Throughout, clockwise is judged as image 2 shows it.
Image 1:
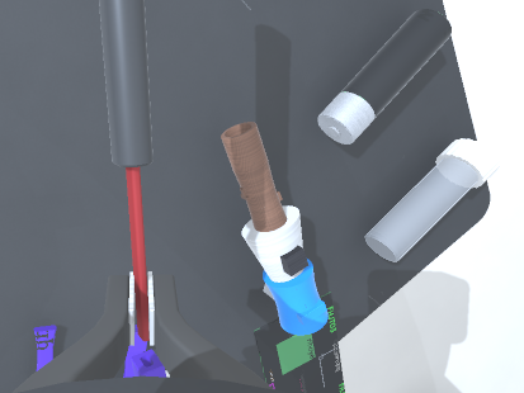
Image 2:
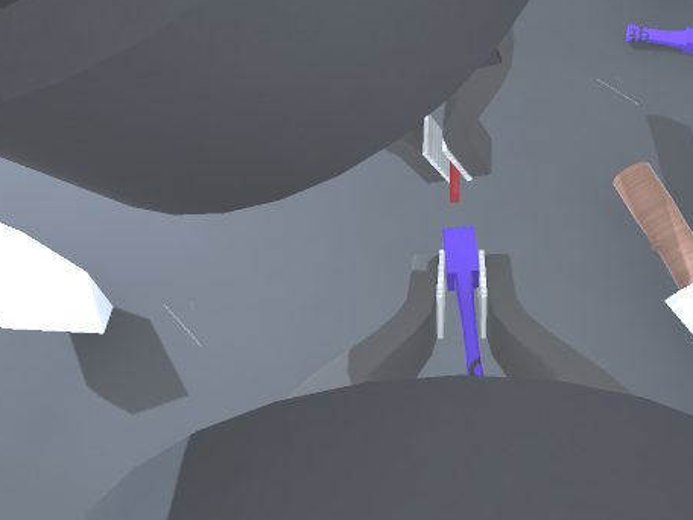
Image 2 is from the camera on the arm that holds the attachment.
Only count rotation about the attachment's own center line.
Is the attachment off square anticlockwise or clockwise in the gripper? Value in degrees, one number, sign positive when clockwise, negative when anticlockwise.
0
